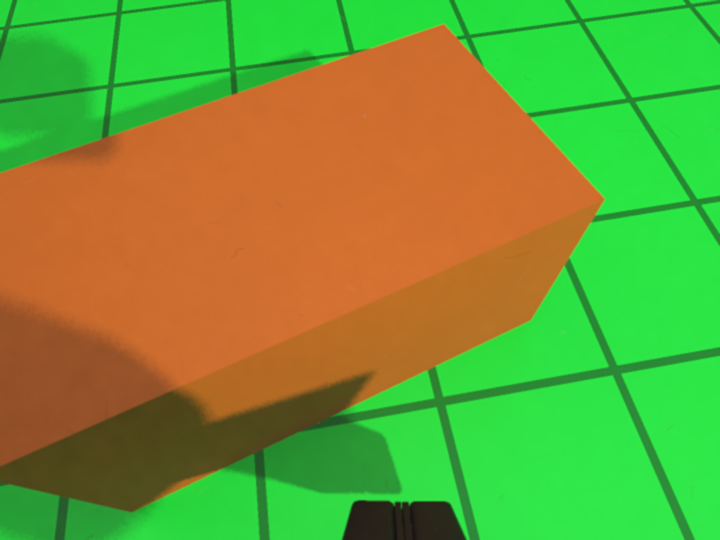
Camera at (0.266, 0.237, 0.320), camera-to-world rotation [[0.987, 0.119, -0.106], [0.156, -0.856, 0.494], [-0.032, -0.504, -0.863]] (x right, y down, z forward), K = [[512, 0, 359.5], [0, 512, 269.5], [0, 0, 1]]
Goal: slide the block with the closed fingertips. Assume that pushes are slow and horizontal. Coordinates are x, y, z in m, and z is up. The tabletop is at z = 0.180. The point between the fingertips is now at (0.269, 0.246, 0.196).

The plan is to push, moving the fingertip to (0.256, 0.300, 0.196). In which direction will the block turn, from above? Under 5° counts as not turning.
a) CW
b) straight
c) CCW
c
